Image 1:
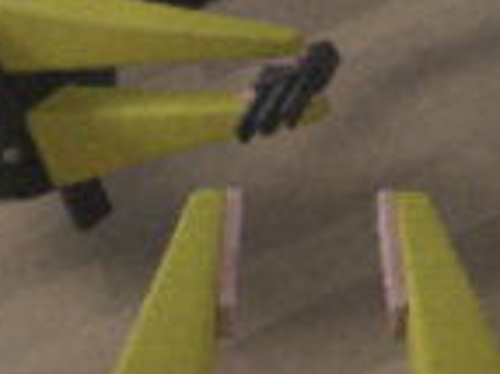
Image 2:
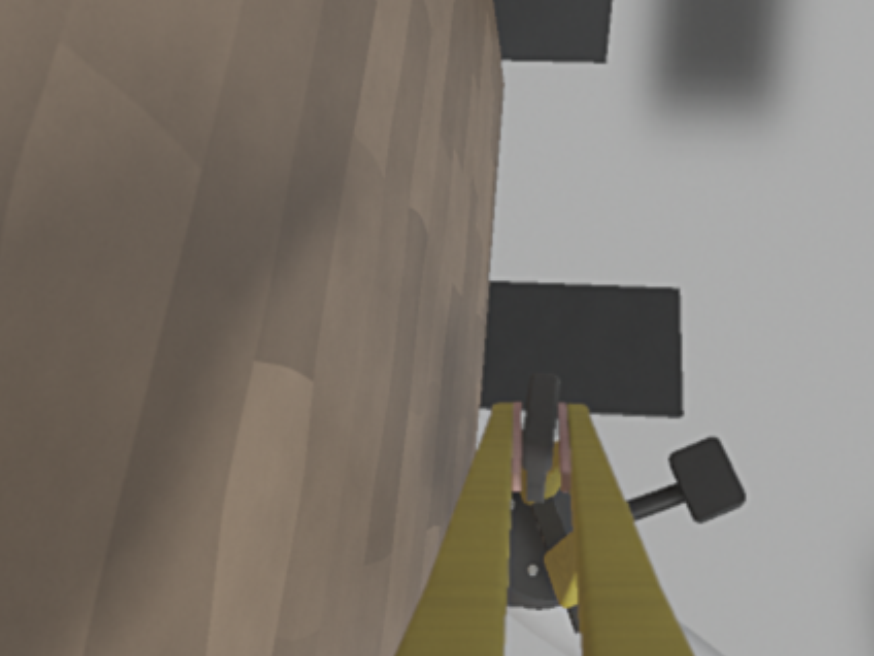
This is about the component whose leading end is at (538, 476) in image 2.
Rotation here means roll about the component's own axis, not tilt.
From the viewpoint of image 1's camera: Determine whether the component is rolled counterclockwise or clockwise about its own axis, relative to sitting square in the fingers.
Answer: Counterclockwise
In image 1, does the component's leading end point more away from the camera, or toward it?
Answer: Toward
